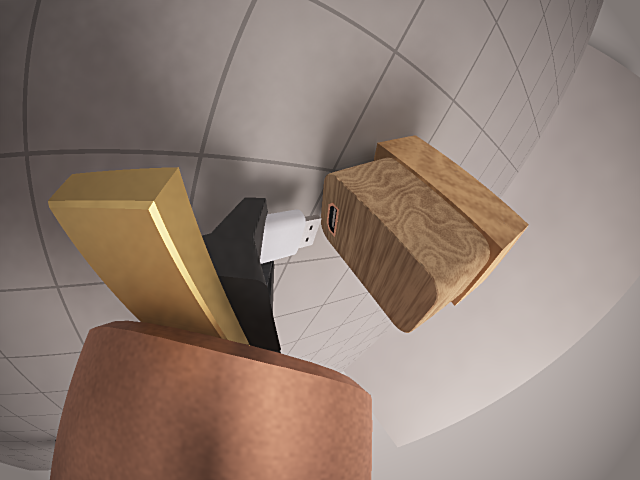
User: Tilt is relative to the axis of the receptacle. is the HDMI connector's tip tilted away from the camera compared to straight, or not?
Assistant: yes
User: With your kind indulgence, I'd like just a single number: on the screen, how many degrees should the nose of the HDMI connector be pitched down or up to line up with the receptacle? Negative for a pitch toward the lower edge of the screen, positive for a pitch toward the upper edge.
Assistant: +7°
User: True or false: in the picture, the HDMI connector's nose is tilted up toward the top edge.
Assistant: False
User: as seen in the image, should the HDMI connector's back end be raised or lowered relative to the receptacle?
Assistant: it should be lowered.
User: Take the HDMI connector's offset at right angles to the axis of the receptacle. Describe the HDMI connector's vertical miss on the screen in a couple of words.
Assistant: Too far down
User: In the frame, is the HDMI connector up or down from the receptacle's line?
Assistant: It's down from the line in the frame.
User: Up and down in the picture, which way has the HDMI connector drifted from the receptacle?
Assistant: Down
